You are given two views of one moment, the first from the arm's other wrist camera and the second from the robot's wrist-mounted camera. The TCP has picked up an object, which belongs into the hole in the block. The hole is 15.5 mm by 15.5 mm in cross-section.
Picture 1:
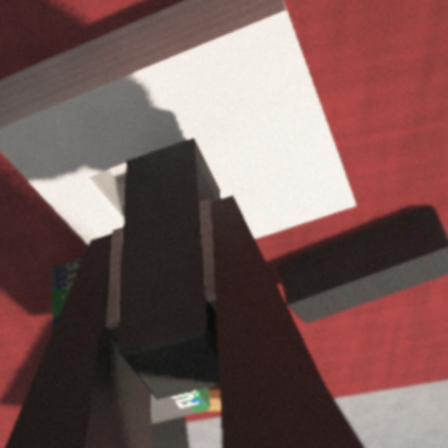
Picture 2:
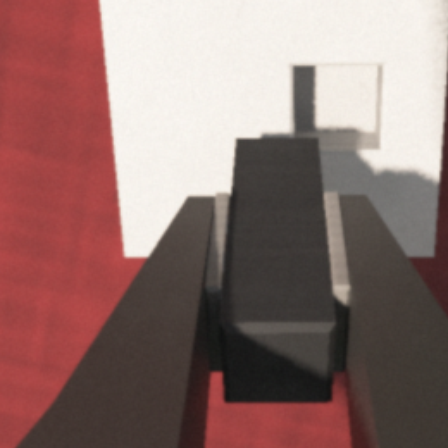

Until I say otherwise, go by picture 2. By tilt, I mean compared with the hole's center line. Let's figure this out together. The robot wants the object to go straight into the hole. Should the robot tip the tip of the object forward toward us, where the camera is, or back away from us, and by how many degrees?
Back away from us, 11 degrees.
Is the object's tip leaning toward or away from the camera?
It's leaning toward the camera.
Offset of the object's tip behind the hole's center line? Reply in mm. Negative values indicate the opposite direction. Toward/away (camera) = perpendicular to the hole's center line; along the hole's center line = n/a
+8.1
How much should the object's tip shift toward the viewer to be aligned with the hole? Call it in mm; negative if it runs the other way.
+8.1
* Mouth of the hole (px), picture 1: [139, 188]
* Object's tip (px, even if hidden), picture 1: [173, 172]
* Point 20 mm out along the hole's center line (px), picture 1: [148, 268]
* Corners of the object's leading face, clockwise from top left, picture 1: [132, 159], [191, 139], [214, 184], [157, 202]
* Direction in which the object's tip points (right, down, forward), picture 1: [0.00, -0.69, 0.72]
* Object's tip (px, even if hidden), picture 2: [277, 169]
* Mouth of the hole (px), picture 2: [337, 110]
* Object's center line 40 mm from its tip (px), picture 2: [277, 341]
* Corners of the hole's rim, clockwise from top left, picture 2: [293, 66], [384, 66], [380, 151], [293, 151]
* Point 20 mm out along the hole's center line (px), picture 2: [344, 149]
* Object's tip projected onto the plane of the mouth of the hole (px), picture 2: [278, 155]
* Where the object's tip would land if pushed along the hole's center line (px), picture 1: [169, 146]
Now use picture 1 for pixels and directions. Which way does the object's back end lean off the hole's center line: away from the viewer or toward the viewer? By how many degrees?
Toward, 10°
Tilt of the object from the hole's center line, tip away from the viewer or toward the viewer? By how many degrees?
Away, 10°
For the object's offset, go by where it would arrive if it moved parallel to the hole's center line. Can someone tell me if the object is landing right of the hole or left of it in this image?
It's landing right of it.
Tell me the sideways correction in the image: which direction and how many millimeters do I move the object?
Left, 7.2 mm
